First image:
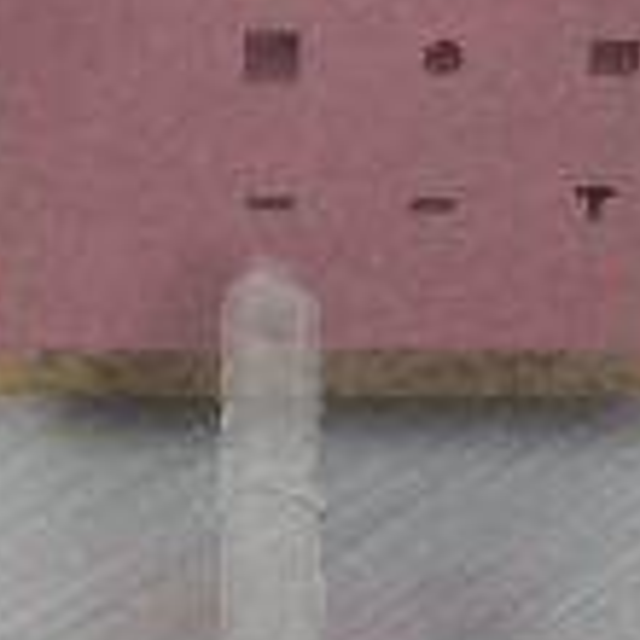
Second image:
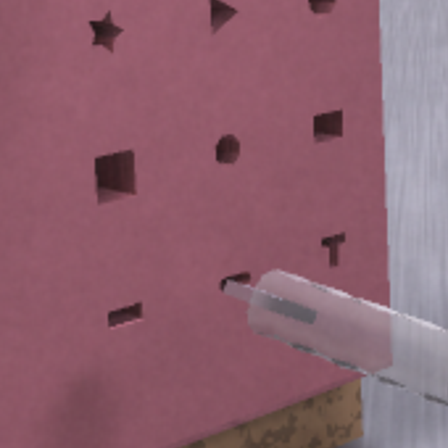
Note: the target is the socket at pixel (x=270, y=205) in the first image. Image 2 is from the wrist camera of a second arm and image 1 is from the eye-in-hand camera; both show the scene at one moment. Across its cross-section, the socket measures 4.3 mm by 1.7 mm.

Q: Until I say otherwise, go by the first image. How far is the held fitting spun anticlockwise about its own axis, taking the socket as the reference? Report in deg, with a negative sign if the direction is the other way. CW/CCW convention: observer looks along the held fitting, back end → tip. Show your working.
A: Across its tip, its midline runs from [249, 256] to [290, 272]
Matched to the socket, that would run from [247, 264] to [292, 264]
So it's rolled about 26° clockwise
Answer: -26
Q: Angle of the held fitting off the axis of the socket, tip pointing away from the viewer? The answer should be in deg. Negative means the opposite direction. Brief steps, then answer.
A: If it were straight, the held fitting would be seen about 34° from end-on
It's seen about 38° from end-on
Its back end leans 38 - 34 = 4° away from the viewer, so its tip points toward the viewer
Answer: -4
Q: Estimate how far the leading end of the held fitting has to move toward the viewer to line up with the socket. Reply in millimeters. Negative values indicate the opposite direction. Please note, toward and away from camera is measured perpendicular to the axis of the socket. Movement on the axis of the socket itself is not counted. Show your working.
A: The first image: tip at [270, 264], socket at [270, 205]
The second image: tip at [238, 290], socket at [125, 315]
Let g be the gap along the axis, d the offset away from the first image's camera, and s the offset to the right in the first image
s ≈ -0.1 mm
In the first image it looks 5.0 mm out along the axis: 0.55 g + 0.84 d = 5.0
In the second image it looks -5.8 mm across the axis (down is positive): 0.87 d - 0.5 s = -5.8
Solving: g = 19.4 mm, d = -6.7 mm
Answer: -6.7
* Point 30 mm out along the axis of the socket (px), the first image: [273, 398]
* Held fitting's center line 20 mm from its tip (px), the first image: [271, 416]
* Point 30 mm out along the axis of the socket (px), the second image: [315, 375]
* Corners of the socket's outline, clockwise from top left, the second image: [108, 312], [141, 303], [142, 318], [110, 328]
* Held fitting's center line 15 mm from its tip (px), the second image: [343, 329]
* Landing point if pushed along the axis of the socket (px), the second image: [119, 256]
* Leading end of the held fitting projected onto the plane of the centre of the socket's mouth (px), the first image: [267, 143]
